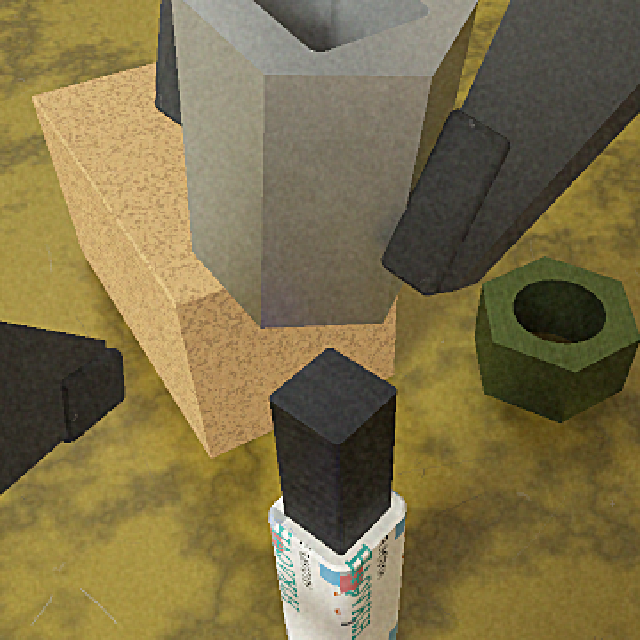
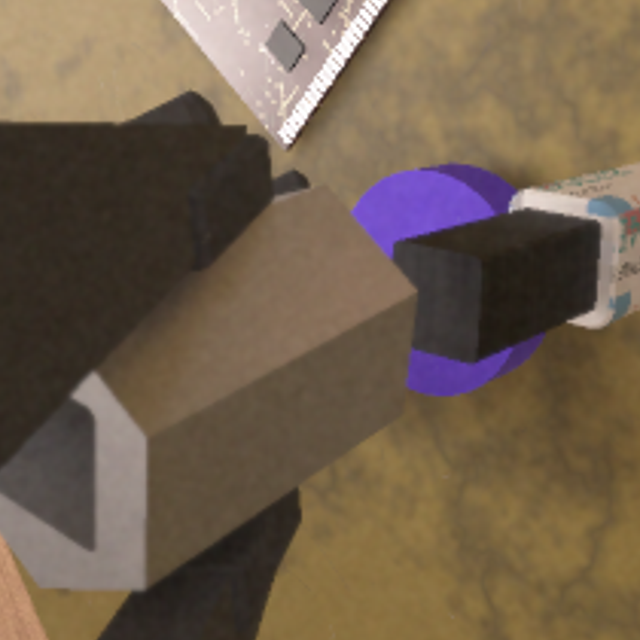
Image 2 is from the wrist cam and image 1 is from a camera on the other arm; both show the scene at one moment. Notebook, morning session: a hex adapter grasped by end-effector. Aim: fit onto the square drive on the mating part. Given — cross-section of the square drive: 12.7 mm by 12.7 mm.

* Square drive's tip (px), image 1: [333, 393]
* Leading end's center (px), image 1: [310, 251]
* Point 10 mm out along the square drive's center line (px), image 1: [331, 340]
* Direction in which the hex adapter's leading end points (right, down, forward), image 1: [-0.12, 0.55, 0.82]
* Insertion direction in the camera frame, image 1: [-0.01, 0.63, 0.78]
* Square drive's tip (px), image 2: [434, 301]
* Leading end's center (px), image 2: [318, 308]
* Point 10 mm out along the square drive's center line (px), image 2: [377, 321]
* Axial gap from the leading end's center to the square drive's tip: 21 mm
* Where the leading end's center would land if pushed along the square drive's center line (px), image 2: [446, 268]
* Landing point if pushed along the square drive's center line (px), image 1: [317, 372]
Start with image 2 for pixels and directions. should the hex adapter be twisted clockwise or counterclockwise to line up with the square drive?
counterclockwise
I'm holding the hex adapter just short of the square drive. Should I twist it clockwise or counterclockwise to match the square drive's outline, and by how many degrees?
Counterclockwise, 10.7 degrees.
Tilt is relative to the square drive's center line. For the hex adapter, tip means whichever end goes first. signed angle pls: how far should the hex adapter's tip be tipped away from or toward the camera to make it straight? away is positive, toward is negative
+3.4°
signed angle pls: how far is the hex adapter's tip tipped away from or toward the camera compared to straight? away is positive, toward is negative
-3.4°
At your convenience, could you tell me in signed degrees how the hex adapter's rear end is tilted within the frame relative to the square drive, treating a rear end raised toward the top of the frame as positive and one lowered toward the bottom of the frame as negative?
-7.4°
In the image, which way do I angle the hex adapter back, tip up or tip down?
Tip down
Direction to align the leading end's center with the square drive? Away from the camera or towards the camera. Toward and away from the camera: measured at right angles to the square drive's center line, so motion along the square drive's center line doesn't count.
Away
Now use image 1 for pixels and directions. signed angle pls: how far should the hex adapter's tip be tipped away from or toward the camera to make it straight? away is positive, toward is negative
-5.6°
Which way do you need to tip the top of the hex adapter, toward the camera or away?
away
